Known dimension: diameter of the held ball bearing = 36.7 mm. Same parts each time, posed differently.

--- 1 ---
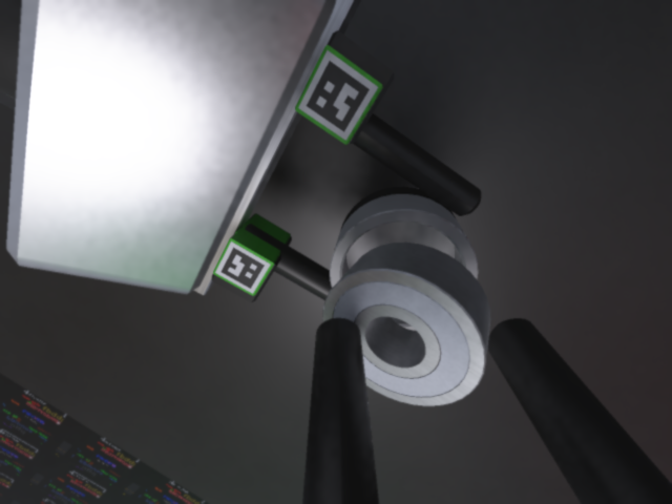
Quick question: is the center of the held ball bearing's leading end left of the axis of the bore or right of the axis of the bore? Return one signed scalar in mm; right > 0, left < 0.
2

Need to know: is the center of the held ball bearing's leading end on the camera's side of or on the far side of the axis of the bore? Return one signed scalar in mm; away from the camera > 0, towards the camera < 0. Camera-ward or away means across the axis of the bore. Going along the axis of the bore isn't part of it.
-2

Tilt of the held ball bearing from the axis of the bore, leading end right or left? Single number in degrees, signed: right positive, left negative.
19

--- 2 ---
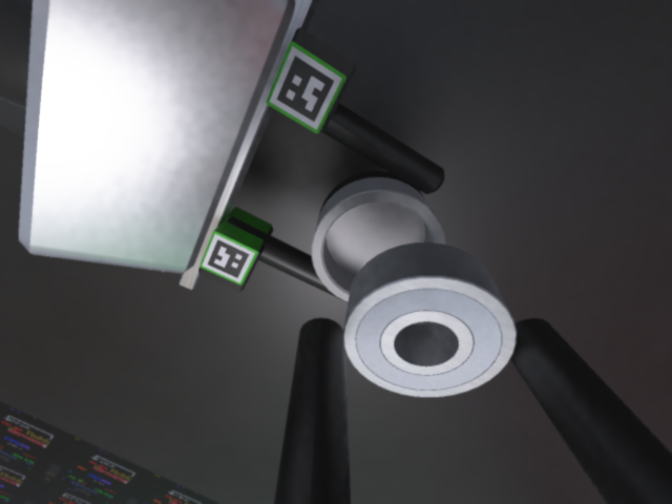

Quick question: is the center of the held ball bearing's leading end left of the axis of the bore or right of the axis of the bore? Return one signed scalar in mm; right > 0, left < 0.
9

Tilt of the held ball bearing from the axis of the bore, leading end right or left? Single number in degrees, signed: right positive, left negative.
5
